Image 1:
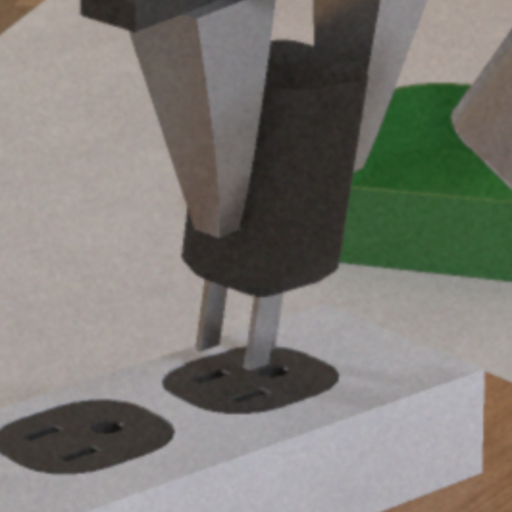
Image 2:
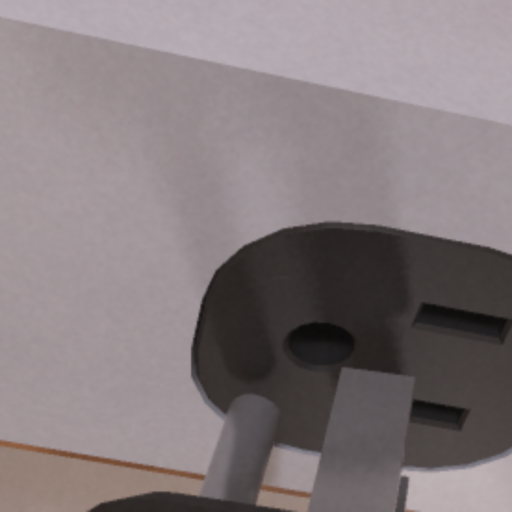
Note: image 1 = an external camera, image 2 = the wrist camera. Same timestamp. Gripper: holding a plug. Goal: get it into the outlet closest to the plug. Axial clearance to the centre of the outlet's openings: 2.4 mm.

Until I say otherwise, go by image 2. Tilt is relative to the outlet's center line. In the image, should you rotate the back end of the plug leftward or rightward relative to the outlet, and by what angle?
Rightward, 7.6°

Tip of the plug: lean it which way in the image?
Left

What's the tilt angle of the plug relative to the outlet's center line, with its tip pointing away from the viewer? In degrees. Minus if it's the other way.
5.4

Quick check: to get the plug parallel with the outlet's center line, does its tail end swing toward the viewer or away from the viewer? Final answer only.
Away

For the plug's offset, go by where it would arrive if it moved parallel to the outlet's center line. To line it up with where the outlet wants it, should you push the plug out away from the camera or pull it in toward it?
Pull in

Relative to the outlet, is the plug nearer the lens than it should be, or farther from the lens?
Farther

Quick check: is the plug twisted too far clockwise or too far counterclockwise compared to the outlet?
counterclockwise
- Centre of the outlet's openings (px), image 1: (250, 378)
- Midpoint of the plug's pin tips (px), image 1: (246, 353)
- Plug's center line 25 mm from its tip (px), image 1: (263, 237)
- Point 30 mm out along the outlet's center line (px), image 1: (246, 238)
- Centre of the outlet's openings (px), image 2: (385, 359)
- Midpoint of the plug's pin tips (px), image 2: (320, 418)
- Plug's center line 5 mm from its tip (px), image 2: (309, 463)
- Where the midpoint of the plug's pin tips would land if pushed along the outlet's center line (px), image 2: (322, 395)
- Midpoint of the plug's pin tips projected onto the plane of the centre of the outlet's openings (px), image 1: (247, 363)
